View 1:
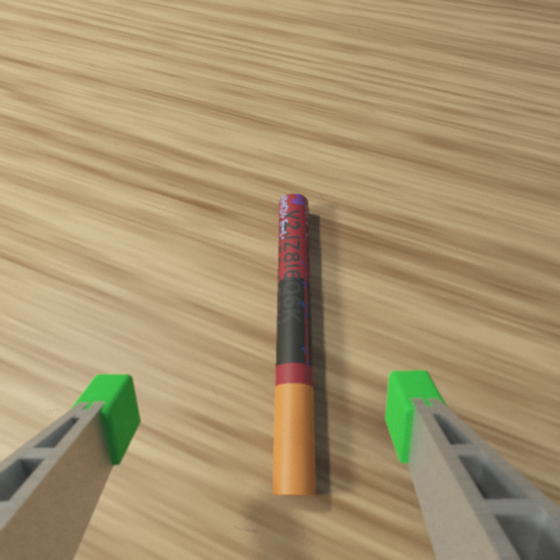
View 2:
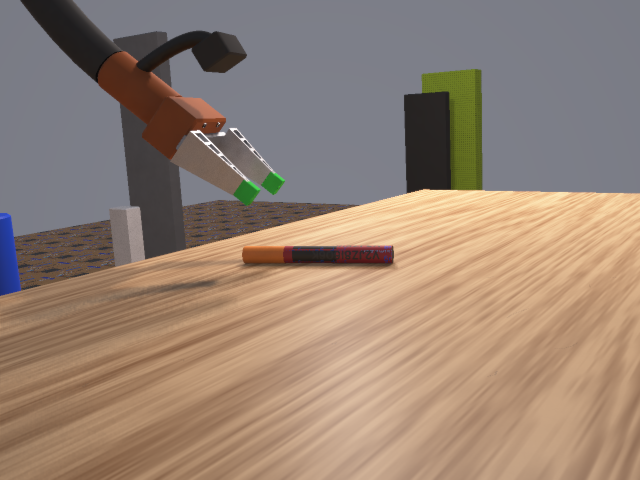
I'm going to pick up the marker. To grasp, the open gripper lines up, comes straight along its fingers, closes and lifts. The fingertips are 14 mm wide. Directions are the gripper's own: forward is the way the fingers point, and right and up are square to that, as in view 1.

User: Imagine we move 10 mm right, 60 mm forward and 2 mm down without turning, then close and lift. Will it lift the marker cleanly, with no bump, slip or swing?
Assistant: No

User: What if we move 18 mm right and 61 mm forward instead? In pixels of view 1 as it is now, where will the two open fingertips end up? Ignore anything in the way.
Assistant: (229, 306) and (395, 303)
